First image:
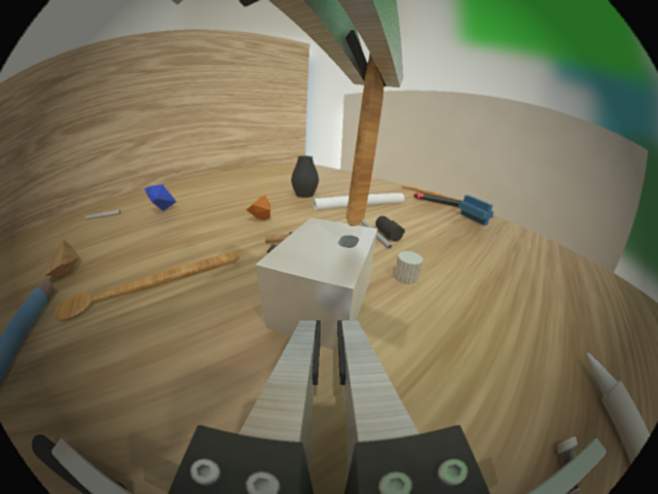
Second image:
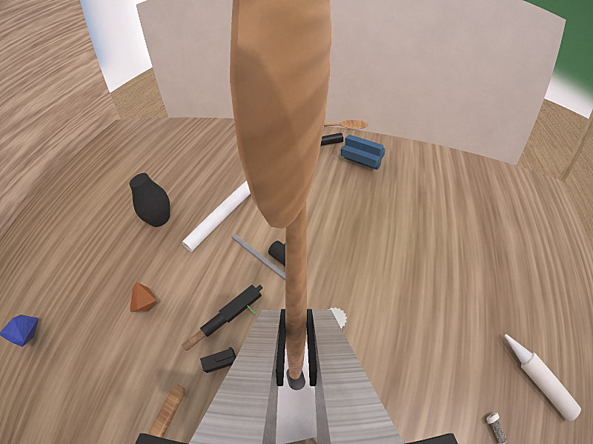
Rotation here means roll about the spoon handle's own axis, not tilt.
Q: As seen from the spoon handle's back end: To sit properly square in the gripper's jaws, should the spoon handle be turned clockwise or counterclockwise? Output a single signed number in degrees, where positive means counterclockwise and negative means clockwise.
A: 17
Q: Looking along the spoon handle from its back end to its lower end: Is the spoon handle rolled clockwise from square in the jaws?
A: Yes
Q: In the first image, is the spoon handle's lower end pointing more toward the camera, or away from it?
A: Away
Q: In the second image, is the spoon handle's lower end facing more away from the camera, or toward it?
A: Away
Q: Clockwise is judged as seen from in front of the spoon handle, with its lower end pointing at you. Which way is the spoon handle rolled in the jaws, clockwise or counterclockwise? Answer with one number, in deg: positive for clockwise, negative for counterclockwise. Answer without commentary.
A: -17
